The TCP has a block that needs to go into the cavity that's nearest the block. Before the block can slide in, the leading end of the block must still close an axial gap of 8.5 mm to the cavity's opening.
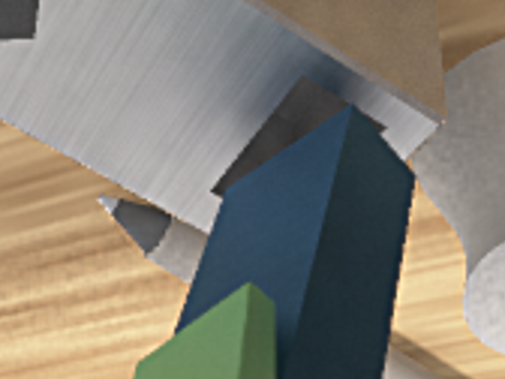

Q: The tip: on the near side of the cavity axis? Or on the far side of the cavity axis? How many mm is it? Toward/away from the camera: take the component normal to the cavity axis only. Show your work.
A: Tip at (318, 180), cavity at (294, 160)
Gap along the axis ≈ 8.5 mm
Pushed straight in, it lands at (319, 151)
Its miss has a component of 9.6 px to the near side
Scale that way ≈ 4.93 px/mm
Offset = 9.6 / 4.93 = 1.9 mm
Answer: 1.9 mm to the near side

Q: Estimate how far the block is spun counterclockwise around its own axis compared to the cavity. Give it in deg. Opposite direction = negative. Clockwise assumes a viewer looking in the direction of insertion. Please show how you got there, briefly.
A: Across its tip, its midline runs from (288, 148) to (346, 211)
Matched to the cavity, that would run from (280, 155) to (354, 205)
So it's rolled about 14° clockwise
Answer: -14

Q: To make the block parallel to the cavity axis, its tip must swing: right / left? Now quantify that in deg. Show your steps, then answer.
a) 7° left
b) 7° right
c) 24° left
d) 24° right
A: Tip at (318, 180)
30 mm back along its center line: (286, 298)
If it were straight, that would be at (313, 301)
The difference has a component of 26.9 px left
At about 6.87 px/mm, that's 26.9 / 6.87 = 3.9 mm
Its tail end leans asin(3.9 / 30) = 7° that way, so its tip points right
Answer: a

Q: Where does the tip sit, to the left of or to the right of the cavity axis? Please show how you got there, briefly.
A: Tip at (318, 180), cavity at (294, 160)
Gap along the axis ≈ 8.5 mm
Pushed straight in, it lands at (319, 151)
Its miss has a component of 24.3 px right
Scale that way ≈ 5.86 px/mm
Offset = 24.3 / 5.86 = 4.1 mm
Answer: Right
